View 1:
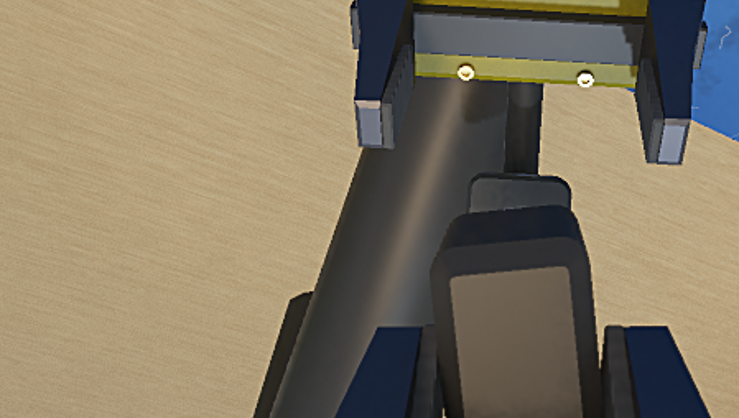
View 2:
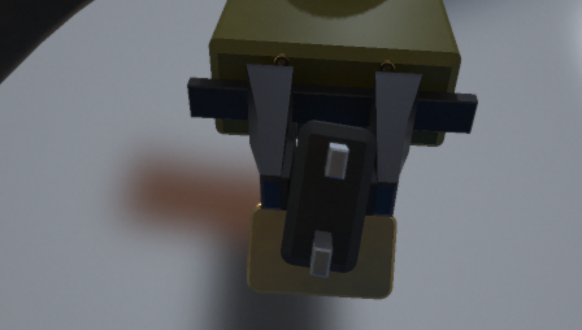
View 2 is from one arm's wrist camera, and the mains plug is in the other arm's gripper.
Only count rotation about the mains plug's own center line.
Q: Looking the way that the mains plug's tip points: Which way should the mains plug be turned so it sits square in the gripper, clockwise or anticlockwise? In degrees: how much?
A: clockwise, 6°
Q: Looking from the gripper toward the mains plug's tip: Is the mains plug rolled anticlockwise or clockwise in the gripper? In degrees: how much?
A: anticlockwise, 6°
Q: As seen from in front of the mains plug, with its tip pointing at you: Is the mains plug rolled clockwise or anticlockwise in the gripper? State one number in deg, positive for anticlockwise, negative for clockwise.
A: -6
